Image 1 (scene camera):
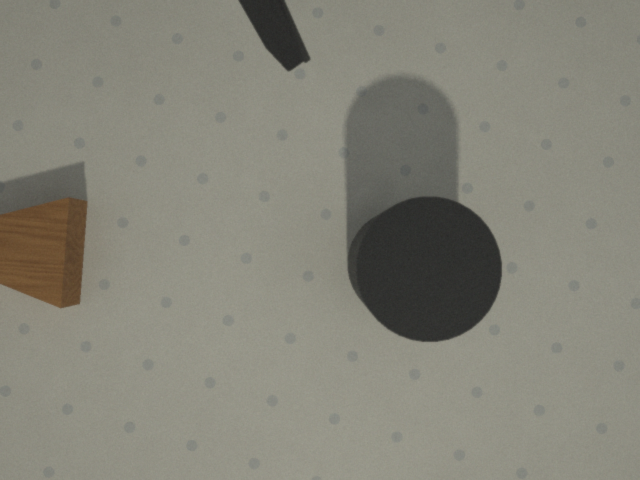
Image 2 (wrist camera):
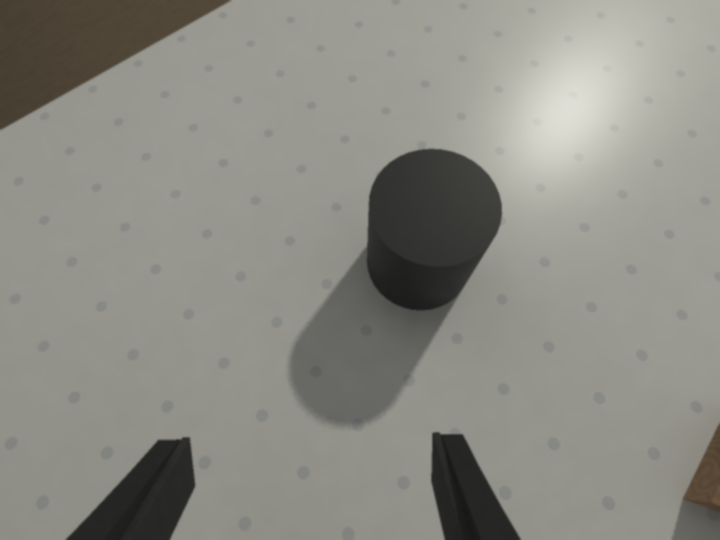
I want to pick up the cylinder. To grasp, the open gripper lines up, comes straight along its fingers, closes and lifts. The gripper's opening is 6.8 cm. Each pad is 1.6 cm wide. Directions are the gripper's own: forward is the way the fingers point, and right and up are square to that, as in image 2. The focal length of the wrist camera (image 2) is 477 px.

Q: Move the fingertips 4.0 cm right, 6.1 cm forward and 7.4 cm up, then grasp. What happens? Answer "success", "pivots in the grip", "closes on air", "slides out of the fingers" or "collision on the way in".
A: success
